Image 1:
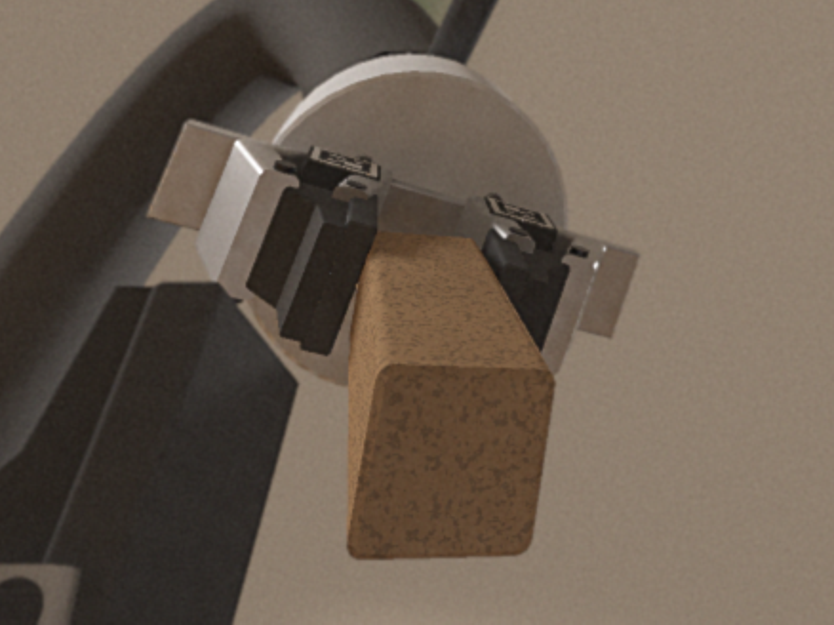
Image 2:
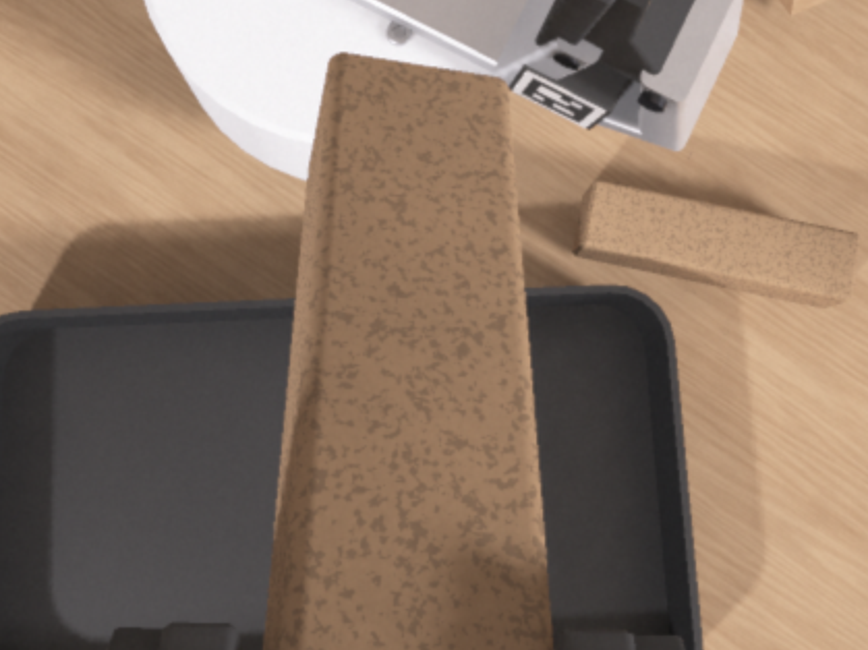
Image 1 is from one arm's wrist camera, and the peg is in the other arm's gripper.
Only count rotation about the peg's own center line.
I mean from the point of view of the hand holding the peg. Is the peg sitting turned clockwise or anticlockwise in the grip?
clockwise
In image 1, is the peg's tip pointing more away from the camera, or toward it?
toward
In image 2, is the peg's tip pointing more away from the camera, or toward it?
away
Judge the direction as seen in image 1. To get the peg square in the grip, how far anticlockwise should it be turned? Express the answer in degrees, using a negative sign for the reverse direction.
-11
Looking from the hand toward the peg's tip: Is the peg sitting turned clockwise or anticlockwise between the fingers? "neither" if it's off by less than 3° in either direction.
clockwise
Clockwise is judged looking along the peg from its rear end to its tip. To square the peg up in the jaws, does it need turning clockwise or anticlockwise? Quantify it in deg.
11° anticlockwise
